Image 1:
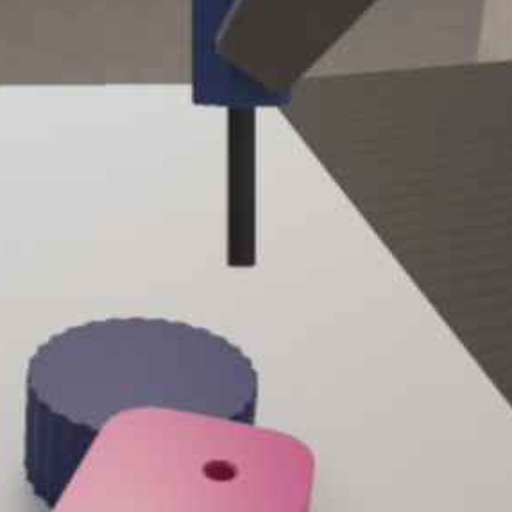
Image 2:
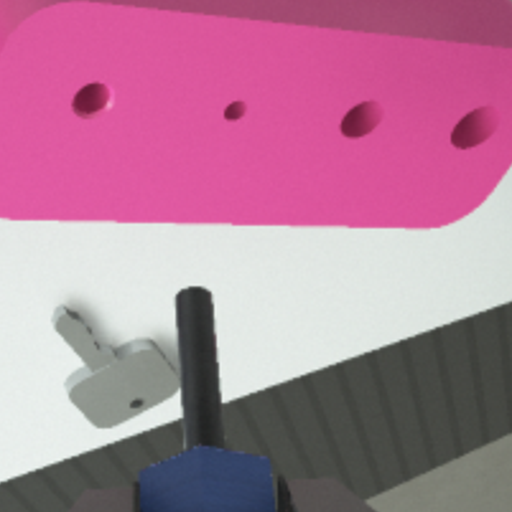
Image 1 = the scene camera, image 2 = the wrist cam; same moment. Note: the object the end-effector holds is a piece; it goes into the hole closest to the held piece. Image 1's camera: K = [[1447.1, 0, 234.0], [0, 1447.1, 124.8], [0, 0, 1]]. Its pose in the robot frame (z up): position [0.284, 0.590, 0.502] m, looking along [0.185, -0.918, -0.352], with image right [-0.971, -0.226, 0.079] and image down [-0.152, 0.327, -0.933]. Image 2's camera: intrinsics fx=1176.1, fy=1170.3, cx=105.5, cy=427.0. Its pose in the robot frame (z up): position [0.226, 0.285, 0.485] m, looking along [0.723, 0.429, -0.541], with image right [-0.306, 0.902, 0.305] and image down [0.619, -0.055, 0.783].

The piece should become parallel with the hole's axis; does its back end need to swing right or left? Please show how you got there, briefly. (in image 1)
Tip at (241, 265)
30 mm back along its center line: (241, 94)
If it were straight, that would be at (255, 105)
The difference has a component of 15.1 px left
At about 5.84 px/mm, that's 15.1 / 5.84 = 2.6 mm
Its back end leans asin(2.6 / 30) = 5° that way, so its tip points right
=> right
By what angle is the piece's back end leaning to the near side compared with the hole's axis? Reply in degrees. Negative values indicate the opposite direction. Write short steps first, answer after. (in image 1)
If it were straight, the piece would be seen about 64° from end-on
It's seen about 80° from end-on
Its back end leans 80 - 64 = 16° to the far side, so its tip points to the near side
=> -16
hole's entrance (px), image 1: (220, 470)
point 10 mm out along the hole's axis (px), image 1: (224, 424)
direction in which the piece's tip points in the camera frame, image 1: [0.00, 1.00, 0.08]
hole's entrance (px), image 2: (93, 100)
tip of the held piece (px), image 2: (193, 298)
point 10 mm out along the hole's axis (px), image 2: (113, 142)
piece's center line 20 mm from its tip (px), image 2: (203, 423)
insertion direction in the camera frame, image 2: [-0.31, -0.78, 0.54]
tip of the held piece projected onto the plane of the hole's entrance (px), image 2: (97, 98)
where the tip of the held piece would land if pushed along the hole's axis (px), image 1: (222, 472)
